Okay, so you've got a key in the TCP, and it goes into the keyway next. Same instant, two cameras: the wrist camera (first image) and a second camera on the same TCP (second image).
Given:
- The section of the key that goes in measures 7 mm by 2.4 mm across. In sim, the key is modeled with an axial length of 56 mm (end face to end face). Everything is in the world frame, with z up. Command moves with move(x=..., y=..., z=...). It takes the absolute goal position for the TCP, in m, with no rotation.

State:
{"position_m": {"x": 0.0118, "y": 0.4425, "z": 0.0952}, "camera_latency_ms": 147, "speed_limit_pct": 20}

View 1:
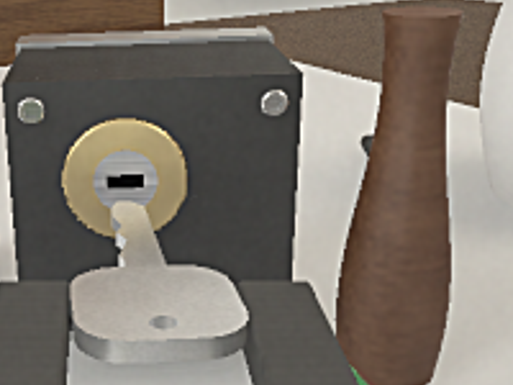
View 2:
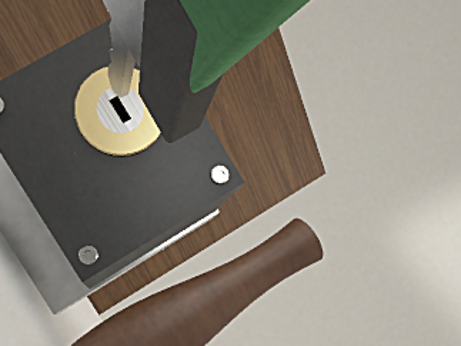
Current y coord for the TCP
0.4425 m
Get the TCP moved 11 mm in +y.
move(x=0.0118, y=0.4535, z=0.0952)
